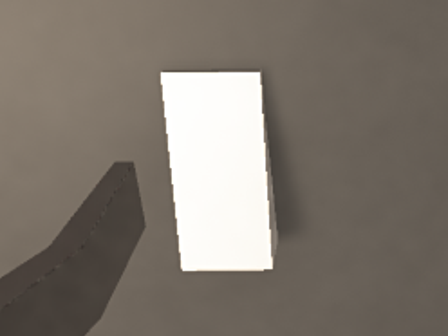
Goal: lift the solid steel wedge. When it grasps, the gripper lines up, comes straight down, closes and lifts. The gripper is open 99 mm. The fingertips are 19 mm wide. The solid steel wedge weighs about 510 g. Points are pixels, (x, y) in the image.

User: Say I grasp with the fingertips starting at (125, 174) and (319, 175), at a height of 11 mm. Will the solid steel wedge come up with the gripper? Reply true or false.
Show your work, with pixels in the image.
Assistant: Way in: clear.
The fingers overlap it by 3 mm from their tips.
Width at the pads: 47 mm
Once gripped, the pads press on it head-on.
Weight: about 510 g
Center of mass: (224, 191), 13 mm horizontally from the middle of where it's gripped
The pads can hold that.
Answer: true
